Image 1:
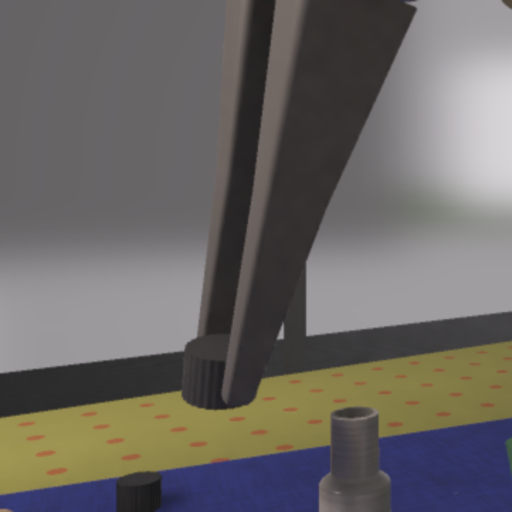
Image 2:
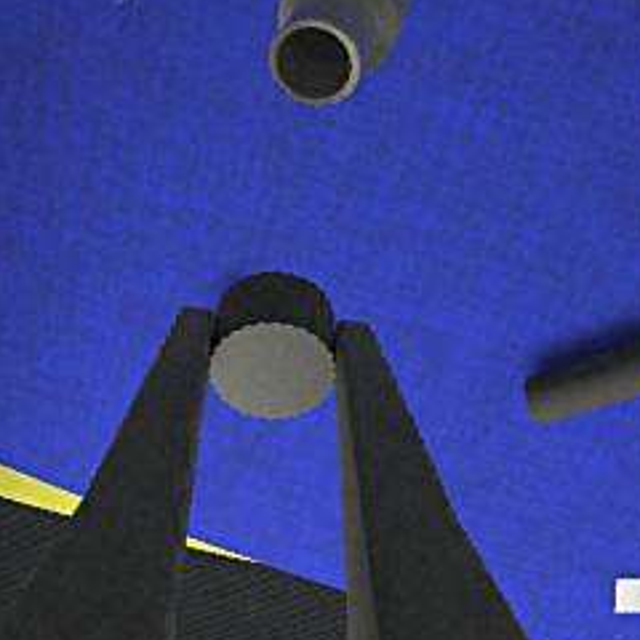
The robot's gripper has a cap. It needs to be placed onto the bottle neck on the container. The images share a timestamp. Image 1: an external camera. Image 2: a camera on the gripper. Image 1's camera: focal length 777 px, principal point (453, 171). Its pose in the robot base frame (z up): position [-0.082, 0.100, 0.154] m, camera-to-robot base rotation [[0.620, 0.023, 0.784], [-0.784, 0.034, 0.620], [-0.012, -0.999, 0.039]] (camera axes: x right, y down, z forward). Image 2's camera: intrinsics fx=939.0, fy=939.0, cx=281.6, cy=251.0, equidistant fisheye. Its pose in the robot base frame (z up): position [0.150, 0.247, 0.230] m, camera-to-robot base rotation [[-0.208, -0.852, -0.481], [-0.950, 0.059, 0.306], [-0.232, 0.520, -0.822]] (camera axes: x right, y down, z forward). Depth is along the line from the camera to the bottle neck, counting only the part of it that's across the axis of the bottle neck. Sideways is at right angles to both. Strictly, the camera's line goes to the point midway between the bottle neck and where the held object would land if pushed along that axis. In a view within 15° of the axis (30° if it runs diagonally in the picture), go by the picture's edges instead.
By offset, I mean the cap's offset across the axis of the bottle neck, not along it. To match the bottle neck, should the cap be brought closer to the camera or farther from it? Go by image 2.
Closer
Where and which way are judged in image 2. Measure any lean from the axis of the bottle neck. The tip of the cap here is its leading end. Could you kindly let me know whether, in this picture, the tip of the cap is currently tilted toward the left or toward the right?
The tip is tilted toward the left.
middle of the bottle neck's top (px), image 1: (354, 412)
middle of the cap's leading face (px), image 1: (219, 394)
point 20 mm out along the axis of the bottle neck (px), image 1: (354, 351)
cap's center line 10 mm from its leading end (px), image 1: (222, 362)
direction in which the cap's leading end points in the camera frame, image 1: [-0.11, 0.98, 0.14]
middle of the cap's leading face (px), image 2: (274, 320)
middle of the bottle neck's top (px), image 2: (313, 63)
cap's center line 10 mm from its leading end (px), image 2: (273, 355)
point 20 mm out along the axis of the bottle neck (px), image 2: (286, 109)
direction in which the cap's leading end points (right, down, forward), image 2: [0.02, -0.55, 0.84]
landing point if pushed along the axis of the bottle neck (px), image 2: (290, 281)
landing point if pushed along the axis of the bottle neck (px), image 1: (219, 437)
